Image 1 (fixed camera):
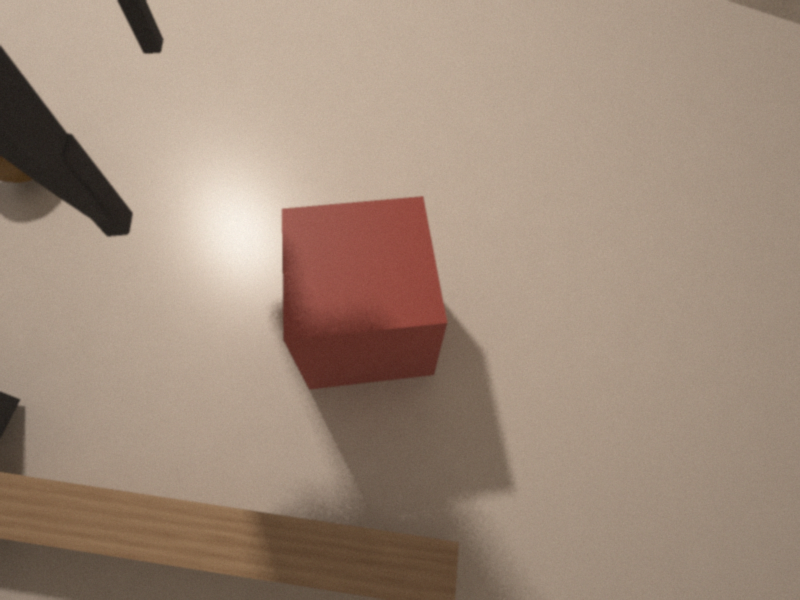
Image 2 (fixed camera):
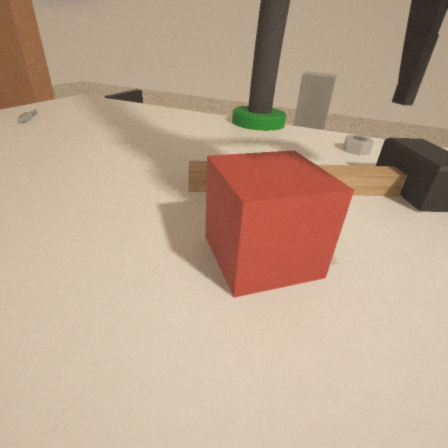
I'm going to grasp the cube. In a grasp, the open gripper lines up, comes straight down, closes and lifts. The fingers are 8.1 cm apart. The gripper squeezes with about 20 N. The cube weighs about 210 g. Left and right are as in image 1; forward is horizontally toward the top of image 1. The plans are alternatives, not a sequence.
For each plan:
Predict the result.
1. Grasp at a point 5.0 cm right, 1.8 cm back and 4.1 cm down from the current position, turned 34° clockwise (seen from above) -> It slips out as the fingers close.
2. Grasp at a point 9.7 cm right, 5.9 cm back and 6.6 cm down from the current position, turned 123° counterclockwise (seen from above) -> It slips out as the fingers close.
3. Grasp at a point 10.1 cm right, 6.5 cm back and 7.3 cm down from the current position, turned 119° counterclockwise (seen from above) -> A finger catches its edge, and pushes it aside.
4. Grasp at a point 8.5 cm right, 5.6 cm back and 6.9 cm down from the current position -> A finger hits the cube on the way in.
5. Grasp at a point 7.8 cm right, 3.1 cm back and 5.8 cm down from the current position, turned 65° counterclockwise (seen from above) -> It's held firmly, and lifts cleanly.
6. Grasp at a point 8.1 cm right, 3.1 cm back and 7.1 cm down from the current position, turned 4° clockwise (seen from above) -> It's held firmly, and lifts cleanly.
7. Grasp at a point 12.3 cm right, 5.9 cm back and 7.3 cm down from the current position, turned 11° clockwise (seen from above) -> The fingers miss it, and close on air.
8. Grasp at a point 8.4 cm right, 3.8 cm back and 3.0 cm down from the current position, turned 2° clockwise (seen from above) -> The fingers miss it, and close on air.
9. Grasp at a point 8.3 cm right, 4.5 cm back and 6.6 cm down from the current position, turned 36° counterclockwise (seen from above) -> A finger hits the cube on the way in.
